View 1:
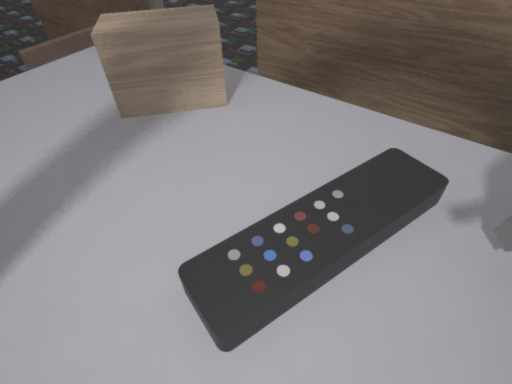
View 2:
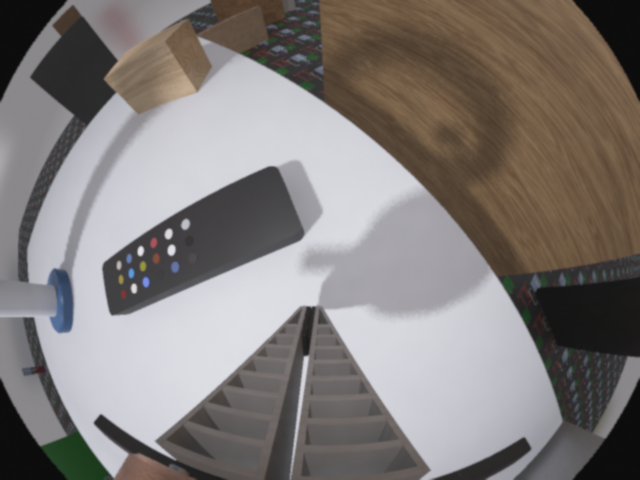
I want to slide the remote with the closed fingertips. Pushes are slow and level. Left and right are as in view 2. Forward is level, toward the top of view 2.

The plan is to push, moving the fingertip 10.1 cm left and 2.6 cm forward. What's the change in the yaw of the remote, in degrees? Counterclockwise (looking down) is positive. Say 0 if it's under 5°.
0
